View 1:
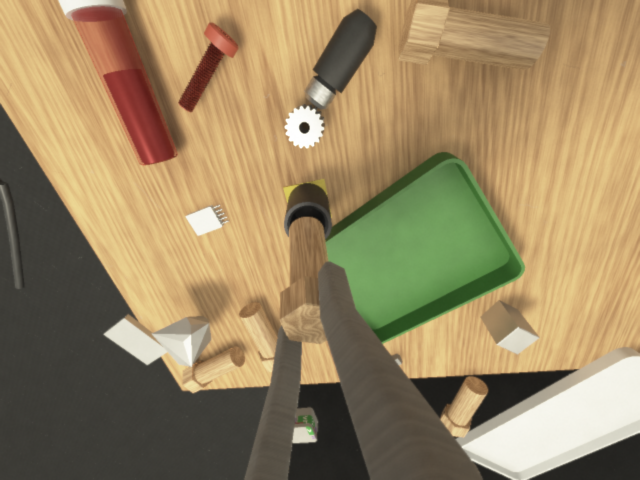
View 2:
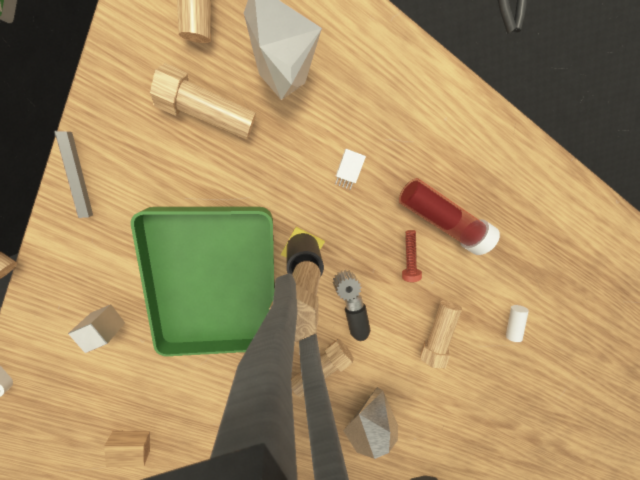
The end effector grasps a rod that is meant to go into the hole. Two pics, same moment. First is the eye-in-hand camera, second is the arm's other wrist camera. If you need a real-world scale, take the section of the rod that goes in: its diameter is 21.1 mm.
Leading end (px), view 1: (306, 231)
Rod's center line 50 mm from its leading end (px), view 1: (311, 292)
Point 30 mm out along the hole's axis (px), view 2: (307, 286)
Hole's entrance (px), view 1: (307, 225)

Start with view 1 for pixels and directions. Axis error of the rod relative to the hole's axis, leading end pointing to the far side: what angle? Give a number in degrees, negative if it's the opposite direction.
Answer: -11

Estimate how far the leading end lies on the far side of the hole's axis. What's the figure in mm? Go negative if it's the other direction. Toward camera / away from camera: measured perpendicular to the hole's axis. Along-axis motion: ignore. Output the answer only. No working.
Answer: -0.4

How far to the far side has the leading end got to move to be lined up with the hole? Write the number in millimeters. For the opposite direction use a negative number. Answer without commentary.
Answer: 0.4
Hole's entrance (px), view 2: (305, 268)
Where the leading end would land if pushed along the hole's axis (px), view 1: (306, 224)
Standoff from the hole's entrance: 10.5 mm
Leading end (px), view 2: (307, 273)
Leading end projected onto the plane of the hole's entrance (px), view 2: (306, 267)

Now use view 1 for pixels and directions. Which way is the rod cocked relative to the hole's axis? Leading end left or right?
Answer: Left

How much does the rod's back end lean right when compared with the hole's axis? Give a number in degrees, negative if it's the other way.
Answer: 3
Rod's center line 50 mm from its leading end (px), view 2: (297, 304)
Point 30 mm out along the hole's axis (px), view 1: (307, 246)

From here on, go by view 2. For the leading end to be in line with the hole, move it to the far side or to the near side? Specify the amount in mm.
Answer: Far side, 0.2 mm
